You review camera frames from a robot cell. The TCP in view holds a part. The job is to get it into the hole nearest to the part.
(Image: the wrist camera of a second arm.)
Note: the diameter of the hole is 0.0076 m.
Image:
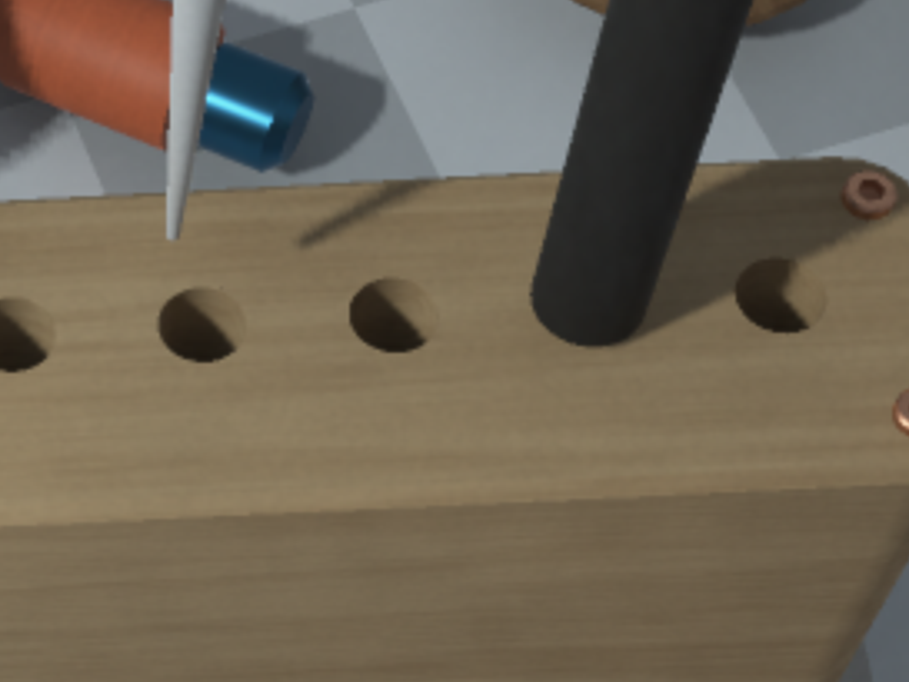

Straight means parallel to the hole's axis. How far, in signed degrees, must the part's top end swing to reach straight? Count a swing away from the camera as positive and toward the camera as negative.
-3.8°
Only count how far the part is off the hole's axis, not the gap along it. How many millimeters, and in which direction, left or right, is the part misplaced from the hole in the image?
3.0 mm, left
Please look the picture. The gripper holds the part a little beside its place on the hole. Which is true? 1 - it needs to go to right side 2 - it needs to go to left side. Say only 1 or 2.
1
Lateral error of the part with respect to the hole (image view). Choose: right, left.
Left
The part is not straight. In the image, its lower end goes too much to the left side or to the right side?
left
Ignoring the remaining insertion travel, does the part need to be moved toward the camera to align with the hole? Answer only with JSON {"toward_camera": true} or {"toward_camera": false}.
{"toward_camera": true}
